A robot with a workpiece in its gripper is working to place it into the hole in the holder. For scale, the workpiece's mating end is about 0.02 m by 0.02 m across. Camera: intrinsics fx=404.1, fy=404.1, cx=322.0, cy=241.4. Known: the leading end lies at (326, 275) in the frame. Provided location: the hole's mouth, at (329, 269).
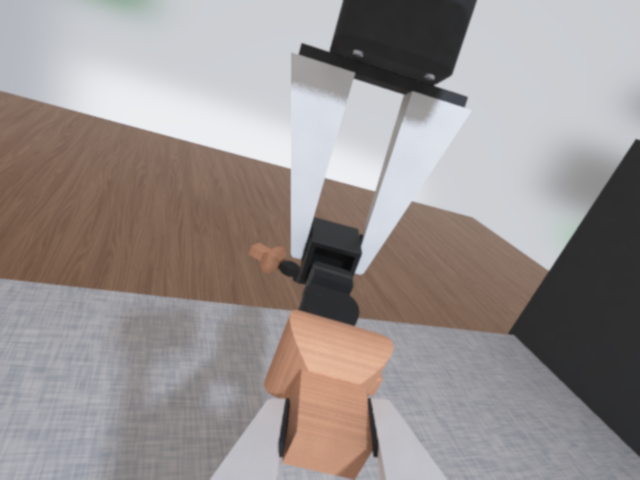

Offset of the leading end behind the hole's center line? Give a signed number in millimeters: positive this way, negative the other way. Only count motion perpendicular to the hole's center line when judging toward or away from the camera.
4.0
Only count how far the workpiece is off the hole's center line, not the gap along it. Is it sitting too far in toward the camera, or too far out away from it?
Too far out away from it
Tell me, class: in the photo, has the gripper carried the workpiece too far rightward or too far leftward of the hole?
It has carried it too far leftward.
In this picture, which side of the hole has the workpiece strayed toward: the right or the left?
It has strayed toward the left.
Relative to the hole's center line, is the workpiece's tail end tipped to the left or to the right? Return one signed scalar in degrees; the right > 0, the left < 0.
0.0
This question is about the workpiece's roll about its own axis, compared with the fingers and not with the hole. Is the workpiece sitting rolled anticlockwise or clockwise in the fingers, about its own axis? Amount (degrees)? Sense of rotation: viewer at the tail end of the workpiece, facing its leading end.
19.6° clockwise
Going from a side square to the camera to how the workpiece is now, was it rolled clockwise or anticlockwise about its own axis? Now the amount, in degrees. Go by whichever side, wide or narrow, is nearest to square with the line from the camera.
19.4° clockwise
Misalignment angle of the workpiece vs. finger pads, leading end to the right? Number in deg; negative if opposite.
0.0
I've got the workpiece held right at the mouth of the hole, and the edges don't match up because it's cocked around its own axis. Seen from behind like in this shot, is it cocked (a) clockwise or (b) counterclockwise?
a
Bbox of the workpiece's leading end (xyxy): [311, 262, 342, 289]
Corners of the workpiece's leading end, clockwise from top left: (319, 262), (342, 269), (334, 289), (311, 282)
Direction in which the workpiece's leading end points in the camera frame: [0.01, -0.45, 0.89]
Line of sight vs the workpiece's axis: 31.8°
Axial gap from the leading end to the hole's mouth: 0.2 mm
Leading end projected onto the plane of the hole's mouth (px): (326, 275)
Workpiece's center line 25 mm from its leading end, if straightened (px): (326, 303)
